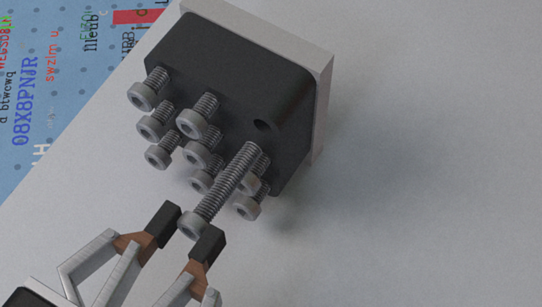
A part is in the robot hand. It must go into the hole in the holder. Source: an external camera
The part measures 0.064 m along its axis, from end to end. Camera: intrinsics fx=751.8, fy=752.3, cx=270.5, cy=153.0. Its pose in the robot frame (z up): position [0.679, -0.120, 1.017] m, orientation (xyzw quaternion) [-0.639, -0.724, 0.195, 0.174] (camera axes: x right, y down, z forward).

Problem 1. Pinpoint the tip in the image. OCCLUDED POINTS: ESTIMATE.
(254, 147)
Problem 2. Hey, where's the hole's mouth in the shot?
(262, 126)
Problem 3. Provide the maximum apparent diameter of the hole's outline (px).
22
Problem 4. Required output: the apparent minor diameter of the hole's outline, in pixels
10
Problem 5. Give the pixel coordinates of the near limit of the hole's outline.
(265, 122)
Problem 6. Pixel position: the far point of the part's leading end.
(251, 151)
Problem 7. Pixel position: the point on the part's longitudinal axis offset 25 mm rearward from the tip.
(230, 179)
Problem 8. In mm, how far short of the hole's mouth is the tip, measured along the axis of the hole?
13.6 mm
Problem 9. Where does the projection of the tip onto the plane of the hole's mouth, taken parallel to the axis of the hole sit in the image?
(266, 130)
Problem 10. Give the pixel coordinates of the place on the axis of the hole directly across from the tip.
(250, 143)
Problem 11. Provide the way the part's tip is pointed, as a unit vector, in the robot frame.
[-0.90, 0.43, 0.00]
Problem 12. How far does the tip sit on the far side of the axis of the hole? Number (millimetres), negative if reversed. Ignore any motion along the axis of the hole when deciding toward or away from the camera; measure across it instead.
1.3
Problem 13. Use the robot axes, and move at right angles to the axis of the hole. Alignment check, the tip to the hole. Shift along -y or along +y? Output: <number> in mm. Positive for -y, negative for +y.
2.5
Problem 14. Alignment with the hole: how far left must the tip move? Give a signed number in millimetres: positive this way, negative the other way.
3.3
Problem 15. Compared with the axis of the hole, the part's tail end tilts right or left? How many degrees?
1° left
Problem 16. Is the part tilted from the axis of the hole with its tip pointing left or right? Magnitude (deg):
1° right
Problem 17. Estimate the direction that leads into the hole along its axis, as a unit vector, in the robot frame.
[-0.91, 0.42, 0.00]
